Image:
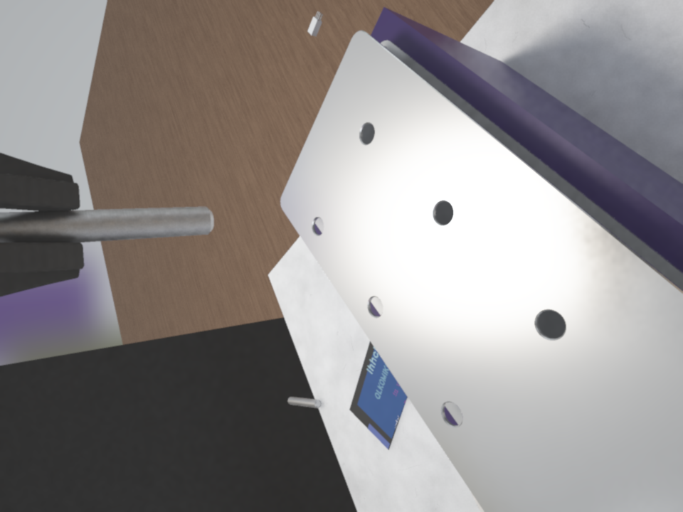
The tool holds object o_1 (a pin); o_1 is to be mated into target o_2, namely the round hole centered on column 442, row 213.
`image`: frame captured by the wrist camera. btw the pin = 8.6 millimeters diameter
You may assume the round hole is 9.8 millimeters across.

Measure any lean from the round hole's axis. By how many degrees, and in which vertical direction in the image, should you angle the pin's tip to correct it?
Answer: 3° down

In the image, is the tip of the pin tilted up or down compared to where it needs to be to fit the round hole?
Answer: up

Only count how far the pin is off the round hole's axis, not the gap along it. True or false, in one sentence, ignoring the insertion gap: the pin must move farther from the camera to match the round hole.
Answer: False, it must not move farther from the camera.

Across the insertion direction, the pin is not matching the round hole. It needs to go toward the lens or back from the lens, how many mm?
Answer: Toward the lens, 21.4 mm.

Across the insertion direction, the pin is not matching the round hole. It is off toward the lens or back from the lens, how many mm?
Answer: Back from the lens, 21.4 mm.

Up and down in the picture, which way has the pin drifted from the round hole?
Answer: Down

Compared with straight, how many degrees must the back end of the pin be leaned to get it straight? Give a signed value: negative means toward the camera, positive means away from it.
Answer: -7°

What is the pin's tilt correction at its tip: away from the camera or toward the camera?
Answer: The tip needs 7° away from the camera.
